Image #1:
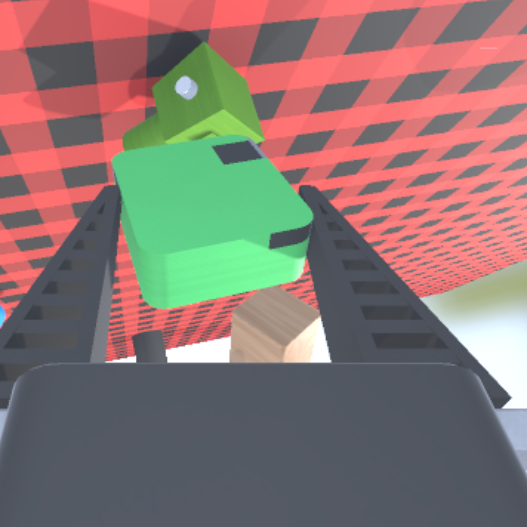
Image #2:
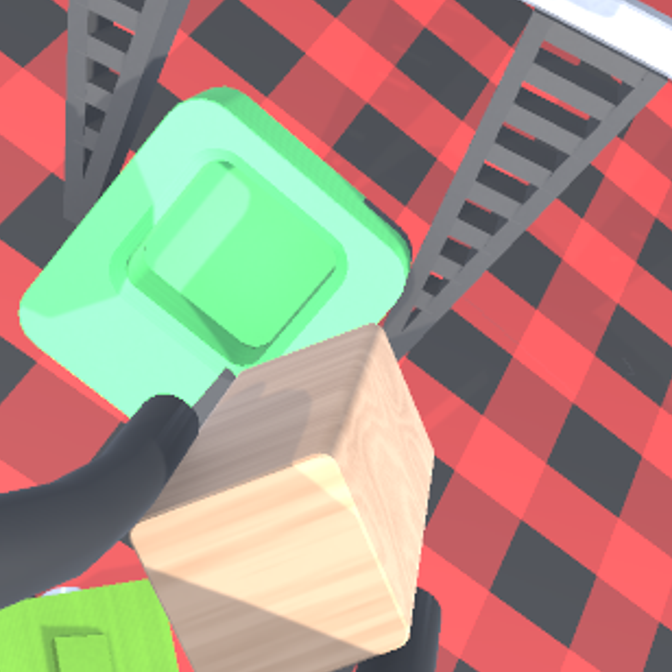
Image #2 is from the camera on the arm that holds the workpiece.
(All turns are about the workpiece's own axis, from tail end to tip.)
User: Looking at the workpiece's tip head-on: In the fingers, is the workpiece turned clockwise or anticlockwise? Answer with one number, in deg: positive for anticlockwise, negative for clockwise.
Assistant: 28
